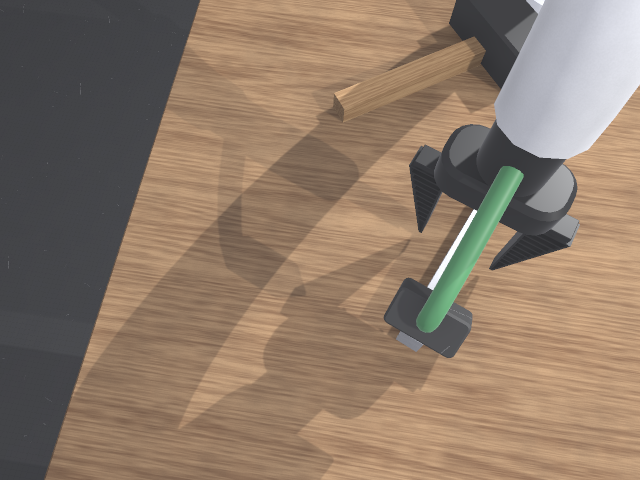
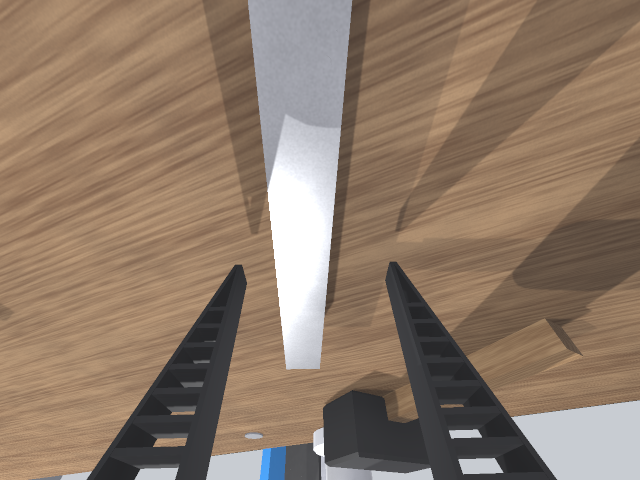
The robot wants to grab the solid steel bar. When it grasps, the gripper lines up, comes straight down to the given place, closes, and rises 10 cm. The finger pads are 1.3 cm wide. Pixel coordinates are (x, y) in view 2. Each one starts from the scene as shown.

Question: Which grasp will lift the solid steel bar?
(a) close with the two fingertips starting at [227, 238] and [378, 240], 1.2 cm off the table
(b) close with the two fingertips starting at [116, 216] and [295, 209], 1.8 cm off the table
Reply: (a)

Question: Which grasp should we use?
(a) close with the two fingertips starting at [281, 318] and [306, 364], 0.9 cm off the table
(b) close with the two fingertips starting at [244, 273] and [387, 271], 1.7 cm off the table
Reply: (b)

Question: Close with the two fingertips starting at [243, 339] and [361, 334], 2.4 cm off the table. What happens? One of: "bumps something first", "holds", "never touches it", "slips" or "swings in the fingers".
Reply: swings in the fingers

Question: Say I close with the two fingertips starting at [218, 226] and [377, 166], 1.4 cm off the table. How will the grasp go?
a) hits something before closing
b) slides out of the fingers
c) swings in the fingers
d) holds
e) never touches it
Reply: c

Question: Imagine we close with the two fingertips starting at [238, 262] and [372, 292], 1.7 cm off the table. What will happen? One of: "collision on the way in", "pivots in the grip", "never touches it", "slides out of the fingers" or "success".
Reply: pivots in the grip
